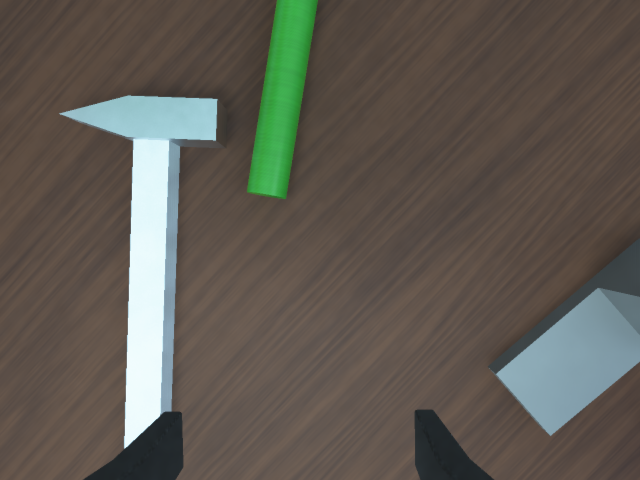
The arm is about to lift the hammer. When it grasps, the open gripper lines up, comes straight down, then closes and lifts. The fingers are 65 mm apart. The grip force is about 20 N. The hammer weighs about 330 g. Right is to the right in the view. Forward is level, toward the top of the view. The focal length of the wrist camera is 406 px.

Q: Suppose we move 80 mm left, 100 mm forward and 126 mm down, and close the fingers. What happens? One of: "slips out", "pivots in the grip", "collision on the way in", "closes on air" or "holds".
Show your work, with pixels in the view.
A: Open fingertips: (124, 160) and (233, 157)
Their height above the table: 12 mm
Way in: clear.
The fingers overlap it by 11 mm from their tips.
Width at the pads: 21 mm
Once gripped, the pads press on it head-on.
Weight: about 330 g
Center of mass: (160, 147), 6 mm horizontally from the middle of where it's gripped
The pads can hold that.
Answer: holds

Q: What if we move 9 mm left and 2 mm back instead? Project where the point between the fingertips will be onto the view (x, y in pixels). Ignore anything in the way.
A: (265, 445)

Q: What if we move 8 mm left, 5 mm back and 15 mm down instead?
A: (276, 430)

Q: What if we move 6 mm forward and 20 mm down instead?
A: (302, 391)
